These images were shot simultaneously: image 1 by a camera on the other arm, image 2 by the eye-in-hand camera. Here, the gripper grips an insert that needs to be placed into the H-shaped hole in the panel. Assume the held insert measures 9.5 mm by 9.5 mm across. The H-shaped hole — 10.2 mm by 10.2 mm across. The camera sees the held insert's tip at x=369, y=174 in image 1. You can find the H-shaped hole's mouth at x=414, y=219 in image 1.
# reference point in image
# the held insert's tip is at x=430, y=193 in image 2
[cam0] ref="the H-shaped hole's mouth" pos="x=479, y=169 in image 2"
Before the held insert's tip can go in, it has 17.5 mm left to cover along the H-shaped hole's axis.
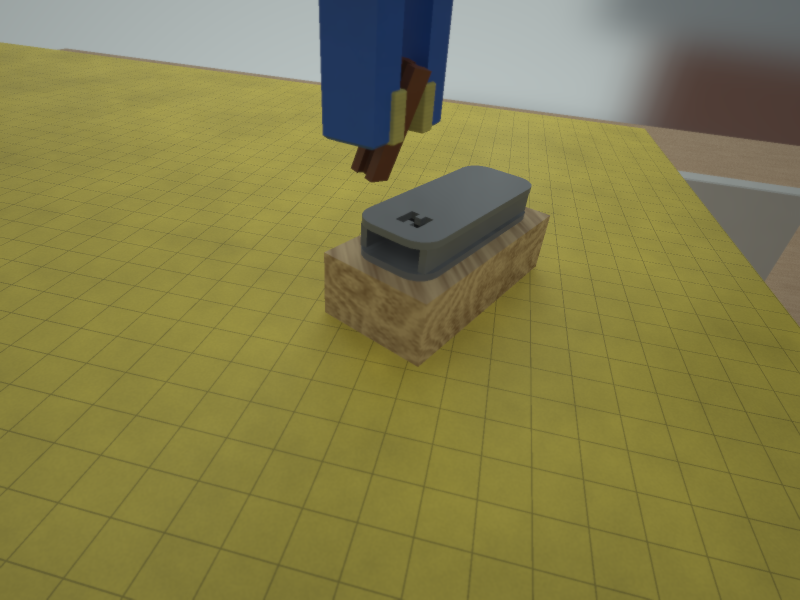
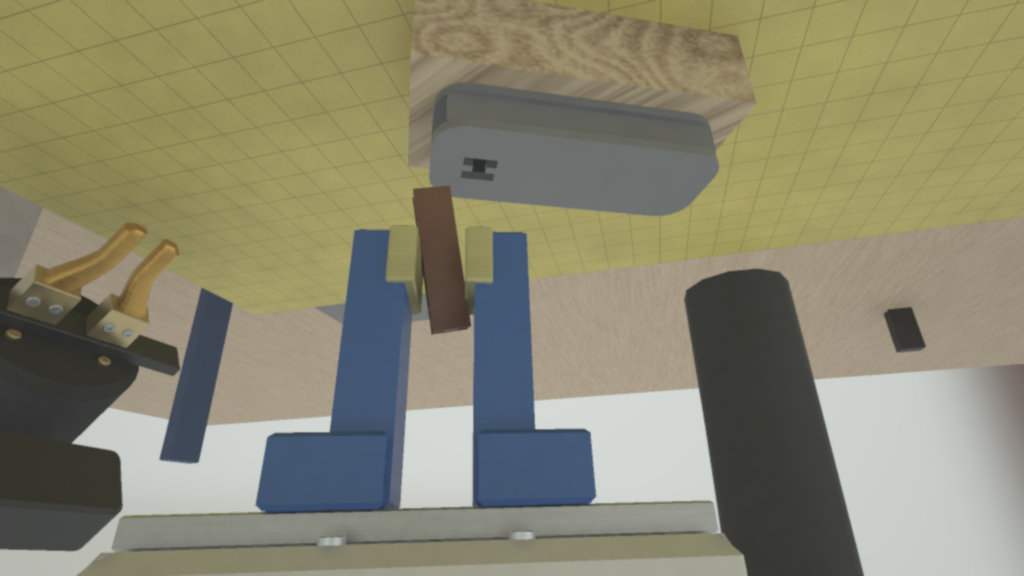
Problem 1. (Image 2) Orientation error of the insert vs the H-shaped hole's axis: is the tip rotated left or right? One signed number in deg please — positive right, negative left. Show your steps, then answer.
Tip at x=430, y=193
30 mm back along its center line: x=447, y=304
If it were straight, that would be at x=425, y=297
The difference has a component of 20.8 px right
At about 4.05 px/mm, that's 20.8 / 4.05 = 5.1 mm
Its back end leans asin(5.1 / 30) = 10° that way, so its tip points left
Answer: -10
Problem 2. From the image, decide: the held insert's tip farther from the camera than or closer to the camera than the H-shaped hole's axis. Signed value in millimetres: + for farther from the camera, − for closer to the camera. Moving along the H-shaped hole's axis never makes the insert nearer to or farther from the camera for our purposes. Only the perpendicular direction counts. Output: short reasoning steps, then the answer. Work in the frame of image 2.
Image 2: tip at x=430, y=193, H-shaped hole at x=479, y=169
Image 1: tip at x=369, y=174, H-shaped hole at x=414, y=219
Let g be the gap along the axis, d the offset away from image 2's camera, and s the offset to the right in image 2
s ≈ -13.4 mm
In image 2 it looks 6.5 mm out along the axis: 0.8 g + 0.6 d + 0.03 s = 6.5
In image 1 it looks 13.3 mm out along the axis: 0.9 g - 0.21 d + 0.37 s = 13.3
Solving: g = 17.5 mm, d = -11.9 mm
Answer: -11.9
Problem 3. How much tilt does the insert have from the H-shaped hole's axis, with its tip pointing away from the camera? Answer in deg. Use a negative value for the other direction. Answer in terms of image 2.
-15
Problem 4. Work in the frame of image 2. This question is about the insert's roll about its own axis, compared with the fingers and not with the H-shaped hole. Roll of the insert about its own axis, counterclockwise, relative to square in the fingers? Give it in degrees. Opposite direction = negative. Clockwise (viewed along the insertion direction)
-7
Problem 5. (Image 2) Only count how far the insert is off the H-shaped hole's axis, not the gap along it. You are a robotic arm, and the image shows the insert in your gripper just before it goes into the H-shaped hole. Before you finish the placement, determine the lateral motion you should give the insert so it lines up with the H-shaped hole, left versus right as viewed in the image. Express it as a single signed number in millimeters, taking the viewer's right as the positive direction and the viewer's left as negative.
+13.4 mm
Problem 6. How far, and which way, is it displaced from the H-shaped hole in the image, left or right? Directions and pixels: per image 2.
13.4 mm left
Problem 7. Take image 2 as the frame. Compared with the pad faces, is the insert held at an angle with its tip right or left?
Left
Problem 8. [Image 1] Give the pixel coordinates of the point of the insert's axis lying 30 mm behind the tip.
x=403, y=85
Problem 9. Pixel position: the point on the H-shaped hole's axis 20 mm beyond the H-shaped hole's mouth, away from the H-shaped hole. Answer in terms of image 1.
x=420, y=166
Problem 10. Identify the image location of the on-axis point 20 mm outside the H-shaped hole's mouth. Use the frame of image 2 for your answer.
x=478, y=226
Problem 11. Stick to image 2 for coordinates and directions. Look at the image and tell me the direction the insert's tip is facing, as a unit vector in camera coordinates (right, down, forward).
[-0.16, -0.98, 0.15]
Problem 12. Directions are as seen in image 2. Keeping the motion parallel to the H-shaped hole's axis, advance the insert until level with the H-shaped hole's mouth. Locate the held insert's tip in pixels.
x=433, y=141
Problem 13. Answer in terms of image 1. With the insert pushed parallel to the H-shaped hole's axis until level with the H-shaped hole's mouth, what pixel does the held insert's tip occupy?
x=367, y=221
